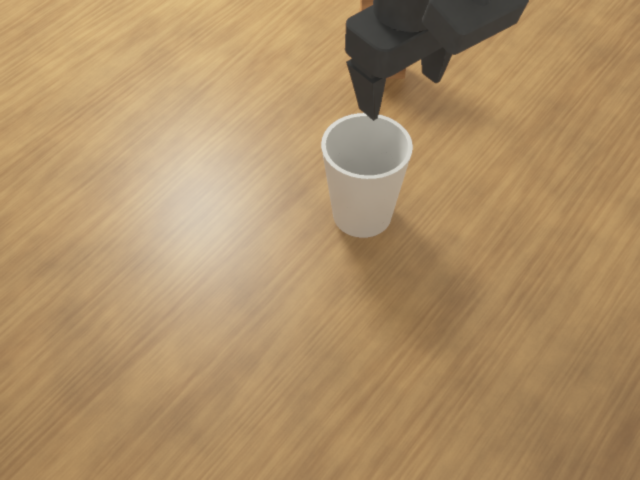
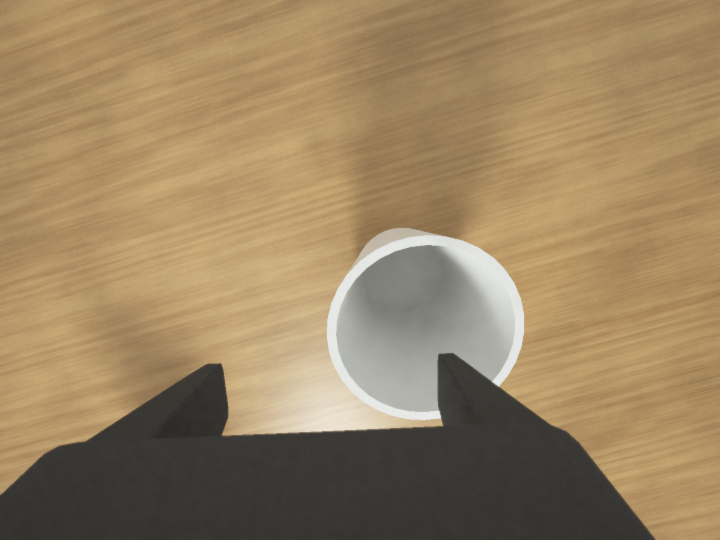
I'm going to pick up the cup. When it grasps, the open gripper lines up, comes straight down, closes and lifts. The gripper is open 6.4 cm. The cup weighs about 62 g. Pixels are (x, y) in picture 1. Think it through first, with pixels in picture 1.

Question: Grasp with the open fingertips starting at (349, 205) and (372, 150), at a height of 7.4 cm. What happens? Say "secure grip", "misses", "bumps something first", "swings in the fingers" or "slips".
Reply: Way in: clear.
The fingers overlap it by 1.6 cm from their tips.
Width at the pads: 0.5 cm
Once gripped, the pads press on it about 10° from head-on.
Weight: about 62 g
Center of mass: (364, 183), 3.5 cm horizontally from the middle of where it's gripped
The pads can hold that.
Answer: secure grip
